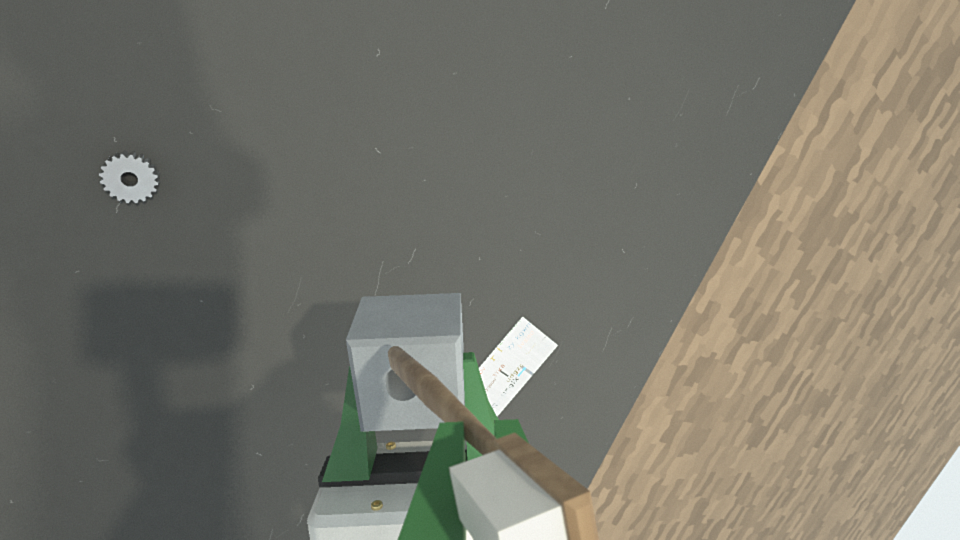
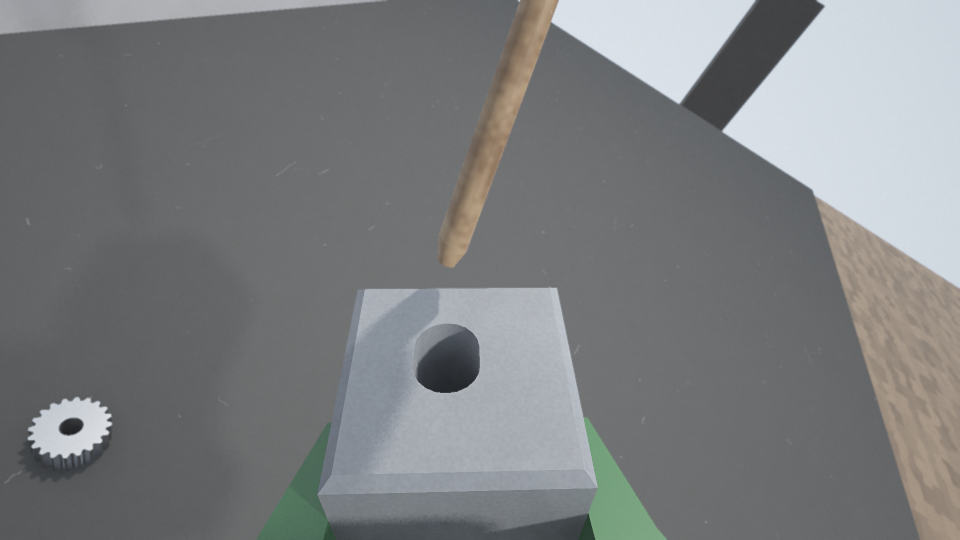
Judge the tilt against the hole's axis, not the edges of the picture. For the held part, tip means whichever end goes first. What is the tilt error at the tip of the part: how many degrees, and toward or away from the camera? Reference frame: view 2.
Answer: 21.9° toward the camera
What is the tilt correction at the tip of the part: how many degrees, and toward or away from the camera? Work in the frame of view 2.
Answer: 21.9° away from the camera
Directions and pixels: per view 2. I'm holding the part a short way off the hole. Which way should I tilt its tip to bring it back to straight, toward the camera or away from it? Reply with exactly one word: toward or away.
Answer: away
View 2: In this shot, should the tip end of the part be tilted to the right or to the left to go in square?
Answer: It should be tilted to the right.
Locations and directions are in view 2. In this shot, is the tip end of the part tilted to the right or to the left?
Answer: It's tilted to the left.
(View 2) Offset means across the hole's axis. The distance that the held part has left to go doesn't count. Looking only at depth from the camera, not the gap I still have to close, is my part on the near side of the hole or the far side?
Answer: It's on the far side.
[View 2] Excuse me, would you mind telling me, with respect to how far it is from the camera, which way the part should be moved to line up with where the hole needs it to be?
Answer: Nearer the camera
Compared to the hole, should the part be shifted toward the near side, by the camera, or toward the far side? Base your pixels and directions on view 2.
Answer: Toward the near side, 18.0 mm.
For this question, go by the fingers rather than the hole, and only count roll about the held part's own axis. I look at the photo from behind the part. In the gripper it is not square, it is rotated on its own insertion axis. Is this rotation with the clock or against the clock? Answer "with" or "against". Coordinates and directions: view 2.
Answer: against
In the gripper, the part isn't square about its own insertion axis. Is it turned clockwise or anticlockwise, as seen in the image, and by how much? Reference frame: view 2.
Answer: anticlockwise, 9.3°
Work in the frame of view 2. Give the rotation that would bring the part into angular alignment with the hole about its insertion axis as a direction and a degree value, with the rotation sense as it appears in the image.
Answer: clockwise 5.4 deg
